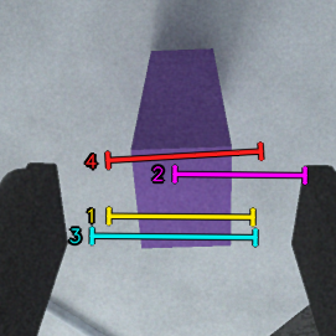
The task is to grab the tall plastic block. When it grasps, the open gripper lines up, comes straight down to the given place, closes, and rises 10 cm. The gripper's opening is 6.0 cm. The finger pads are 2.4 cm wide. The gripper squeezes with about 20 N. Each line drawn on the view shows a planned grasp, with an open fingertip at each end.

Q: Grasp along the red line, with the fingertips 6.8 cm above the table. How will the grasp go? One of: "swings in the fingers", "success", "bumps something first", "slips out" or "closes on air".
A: success
